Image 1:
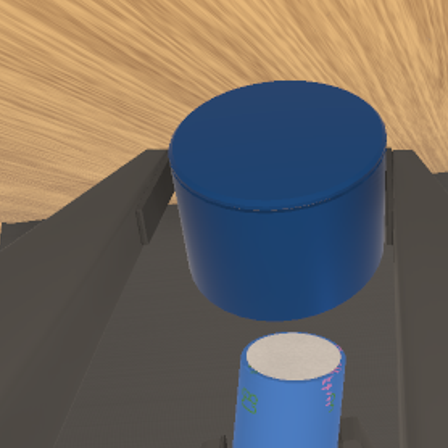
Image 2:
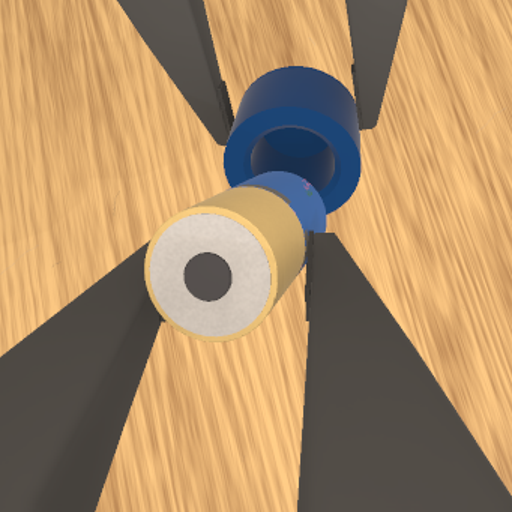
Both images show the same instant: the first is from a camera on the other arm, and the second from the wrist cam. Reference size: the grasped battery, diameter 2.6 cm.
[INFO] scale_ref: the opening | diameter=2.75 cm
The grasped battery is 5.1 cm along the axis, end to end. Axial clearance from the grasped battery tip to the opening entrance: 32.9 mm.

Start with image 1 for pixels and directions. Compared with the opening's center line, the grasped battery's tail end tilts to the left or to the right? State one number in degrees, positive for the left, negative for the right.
9.6
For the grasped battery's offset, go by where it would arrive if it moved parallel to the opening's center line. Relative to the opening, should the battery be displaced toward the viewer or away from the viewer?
Away from the viewer
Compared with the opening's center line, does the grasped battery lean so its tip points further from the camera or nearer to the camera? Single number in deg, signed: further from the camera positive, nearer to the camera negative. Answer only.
26.1
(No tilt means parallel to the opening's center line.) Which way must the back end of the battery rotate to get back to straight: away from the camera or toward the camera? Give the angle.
Away from the camera, 26.1°
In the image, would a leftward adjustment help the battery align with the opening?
No
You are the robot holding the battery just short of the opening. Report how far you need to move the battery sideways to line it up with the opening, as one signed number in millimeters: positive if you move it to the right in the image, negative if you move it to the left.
+0.8 mm
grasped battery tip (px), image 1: (294,354)
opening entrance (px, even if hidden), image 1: (288,241)
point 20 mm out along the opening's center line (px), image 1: (293,301)
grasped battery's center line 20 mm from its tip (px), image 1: (286,432)
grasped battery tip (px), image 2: (279,218)
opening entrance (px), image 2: (292,167)
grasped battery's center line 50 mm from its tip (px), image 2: (209,275)
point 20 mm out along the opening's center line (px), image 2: (287,205)
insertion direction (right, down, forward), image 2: [0.00, -0.54, 0.84]
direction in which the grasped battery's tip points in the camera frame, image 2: [0.15, -0.11, 0.98]
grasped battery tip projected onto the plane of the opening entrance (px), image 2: (289,153)
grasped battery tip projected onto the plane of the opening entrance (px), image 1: (286,259)
